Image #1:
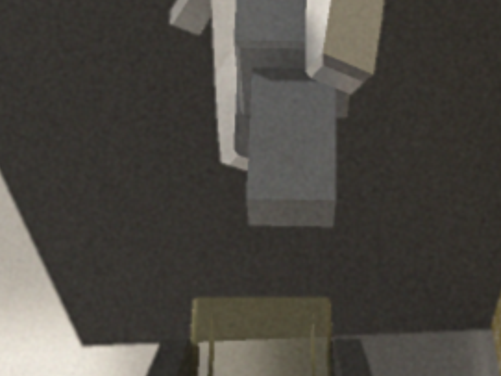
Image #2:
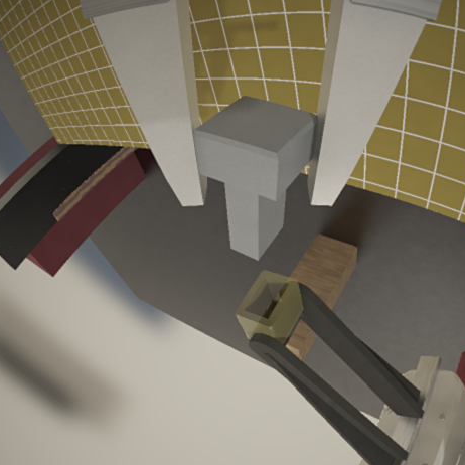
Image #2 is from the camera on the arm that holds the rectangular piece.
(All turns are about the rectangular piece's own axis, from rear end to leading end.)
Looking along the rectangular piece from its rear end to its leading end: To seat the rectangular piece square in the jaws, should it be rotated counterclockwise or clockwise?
Counterclockwise

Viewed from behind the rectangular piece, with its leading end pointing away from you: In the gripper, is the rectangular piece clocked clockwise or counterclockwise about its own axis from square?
Clockwise

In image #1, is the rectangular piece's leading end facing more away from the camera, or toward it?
Toward
